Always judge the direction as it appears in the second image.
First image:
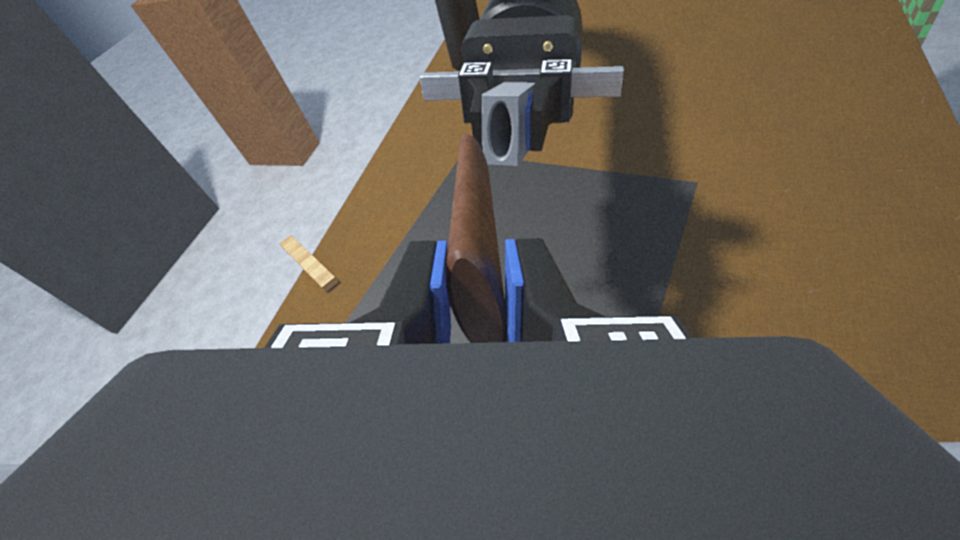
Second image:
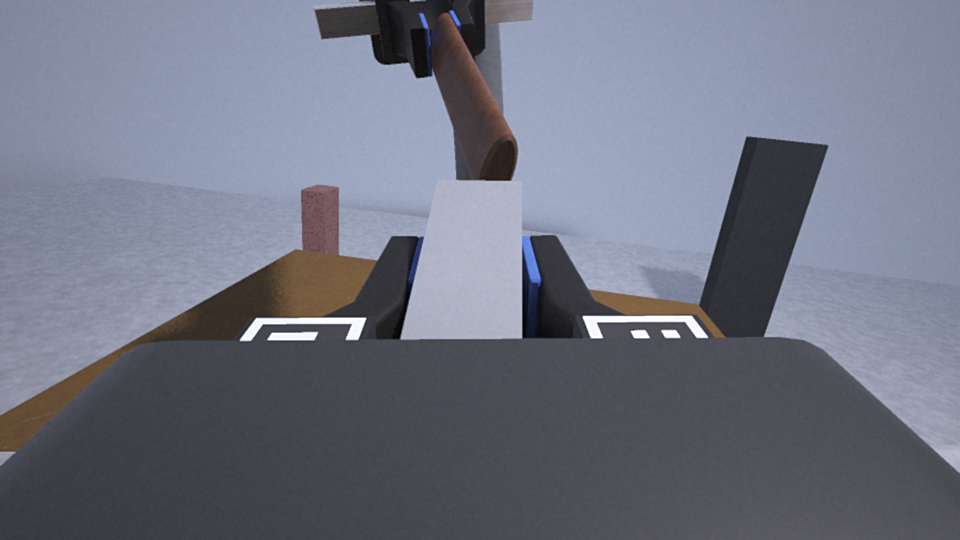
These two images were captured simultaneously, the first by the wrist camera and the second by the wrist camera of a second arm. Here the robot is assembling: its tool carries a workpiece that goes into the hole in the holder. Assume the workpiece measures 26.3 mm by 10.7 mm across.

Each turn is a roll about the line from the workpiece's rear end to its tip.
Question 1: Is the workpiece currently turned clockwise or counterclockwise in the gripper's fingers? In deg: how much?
clockwise, 16°
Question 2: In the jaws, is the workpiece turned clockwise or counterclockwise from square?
clockwise
